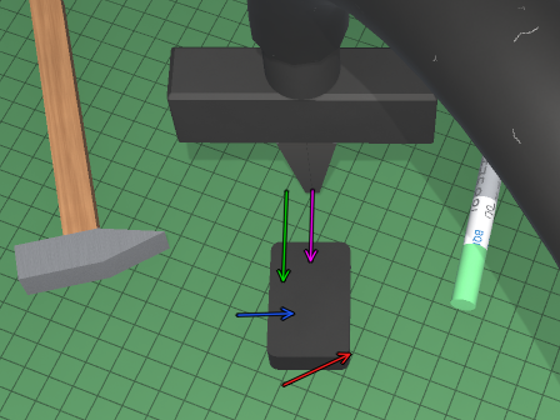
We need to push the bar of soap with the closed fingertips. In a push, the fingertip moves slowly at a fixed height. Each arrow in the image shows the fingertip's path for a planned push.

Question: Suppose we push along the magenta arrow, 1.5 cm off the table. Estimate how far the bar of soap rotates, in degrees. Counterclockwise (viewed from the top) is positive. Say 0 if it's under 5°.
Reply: 0
